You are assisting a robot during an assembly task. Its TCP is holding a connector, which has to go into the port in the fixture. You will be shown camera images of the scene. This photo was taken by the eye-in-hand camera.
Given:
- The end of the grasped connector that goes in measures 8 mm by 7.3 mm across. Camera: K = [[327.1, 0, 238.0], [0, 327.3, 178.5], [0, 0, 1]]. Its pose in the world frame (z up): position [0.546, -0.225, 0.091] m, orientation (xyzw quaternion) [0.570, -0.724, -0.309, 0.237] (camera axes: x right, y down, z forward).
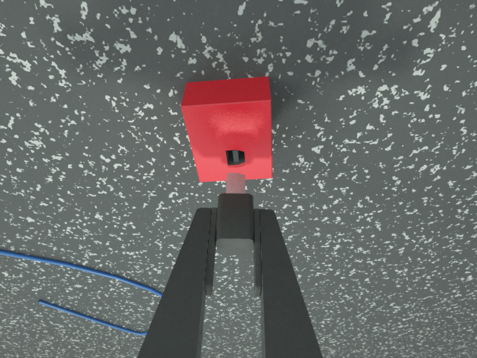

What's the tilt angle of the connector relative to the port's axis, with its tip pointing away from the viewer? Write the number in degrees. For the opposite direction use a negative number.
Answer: -1
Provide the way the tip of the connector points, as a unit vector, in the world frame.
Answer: [0.02, 0.00, -1.00]
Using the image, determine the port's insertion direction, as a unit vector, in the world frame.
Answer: [0.00, 0.00, -1.00]
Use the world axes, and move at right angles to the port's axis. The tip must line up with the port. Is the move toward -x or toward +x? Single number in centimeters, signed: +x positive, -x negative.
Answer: 0.43
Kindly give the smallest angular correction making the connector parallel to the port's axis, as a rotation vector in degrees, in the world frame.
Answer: [0, 1, 0]
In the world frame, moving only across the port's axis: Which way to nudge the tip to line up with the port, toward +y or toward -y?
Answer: -y
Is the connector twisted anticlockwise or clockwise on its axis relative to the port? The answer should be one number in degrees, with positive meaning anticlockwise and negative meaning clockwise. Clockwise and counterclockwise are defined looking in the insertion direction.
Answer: -6
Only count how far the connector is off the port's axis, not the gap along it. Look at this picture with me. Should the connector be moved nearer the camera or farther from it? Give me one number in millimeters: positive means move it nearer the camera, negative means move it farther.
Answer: +4.4 mm
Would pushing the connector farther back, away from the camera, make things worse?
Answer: Yes
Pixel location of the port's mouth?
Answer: [235, 157]
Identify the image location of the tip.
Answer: [236, 179]
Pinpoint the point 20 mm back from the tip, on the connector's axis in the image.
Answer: [235, 219]
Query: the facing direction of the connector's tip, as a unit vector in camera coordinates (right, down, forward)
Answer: [0.01, -0.73, 0.68]
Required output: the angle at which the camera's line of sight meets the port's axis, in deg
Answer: 42°
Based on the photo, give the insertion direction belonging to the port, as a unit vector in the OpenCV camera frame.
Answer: [0.01, -0.72, 0.70]
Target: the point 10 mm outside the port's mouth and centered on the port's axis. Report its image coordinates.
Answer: [235, 174]
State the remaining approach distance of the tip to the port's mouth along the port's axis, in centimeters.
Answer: 0.82 cm
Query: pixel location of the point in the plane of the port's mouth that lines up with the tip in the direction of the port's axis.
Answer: [236, 165]
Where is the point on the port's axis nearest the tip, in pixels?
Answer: [235, 171]
